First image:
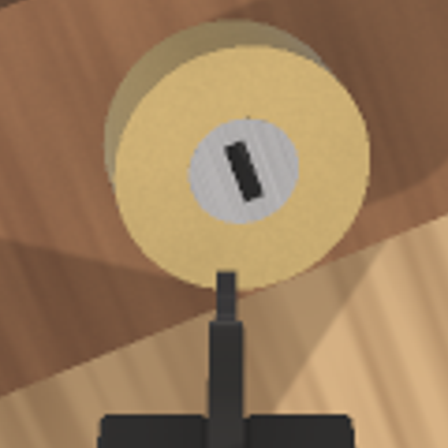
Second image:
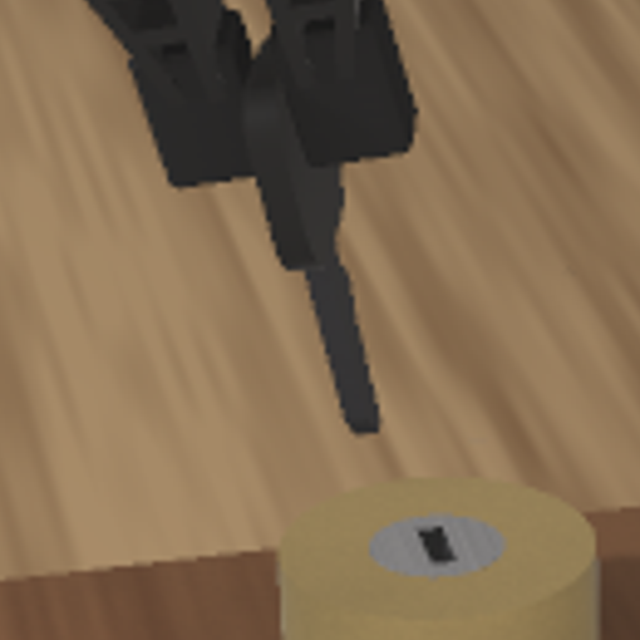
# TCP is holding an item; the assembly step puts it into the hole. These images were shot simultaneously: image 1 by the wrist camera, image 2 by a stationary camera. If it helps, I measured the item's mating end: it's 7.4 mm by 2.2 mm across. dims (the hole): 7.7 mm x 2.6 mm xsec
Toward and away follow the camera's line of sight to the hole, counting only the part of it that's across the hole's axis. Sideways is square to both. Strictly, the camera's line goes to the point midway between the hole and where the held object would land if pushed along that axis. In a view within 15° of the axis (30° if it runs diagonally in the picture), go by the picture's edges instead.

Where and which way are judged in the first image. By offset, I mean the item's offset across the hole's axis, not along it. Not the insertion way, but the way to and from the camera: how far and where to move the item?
4.1 mm closer to the camera

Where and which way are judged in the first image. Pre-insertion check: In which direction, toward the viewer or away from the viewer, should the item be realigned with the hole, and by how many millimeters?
Toward the viewer, 4.1 mm

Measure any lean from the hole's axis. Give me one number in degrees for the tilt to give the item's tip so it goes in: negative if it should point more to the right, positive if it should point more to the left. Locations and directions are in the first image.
+12°

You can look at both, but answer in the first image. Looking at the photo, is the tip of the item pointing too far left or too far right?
It's pointing too far right.

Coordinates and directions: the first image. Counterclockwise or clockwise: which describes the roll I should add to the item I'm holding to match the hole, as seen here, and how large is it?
Counterclockwise, 19°.

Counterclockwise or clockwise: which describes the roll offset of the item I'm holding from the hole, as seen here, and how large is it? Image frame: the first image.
Clockwise, 19°.

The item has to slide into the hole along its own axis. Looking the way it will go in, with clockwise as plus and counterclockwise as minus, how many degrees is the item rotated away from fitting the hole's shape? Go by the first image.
+19°

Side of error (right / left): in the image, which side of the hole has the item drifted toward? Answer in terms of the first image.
Left

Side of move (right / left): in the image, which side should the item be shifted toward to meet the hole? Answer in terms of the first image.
Right

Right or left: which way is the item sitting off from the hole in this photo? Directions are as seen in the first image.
left
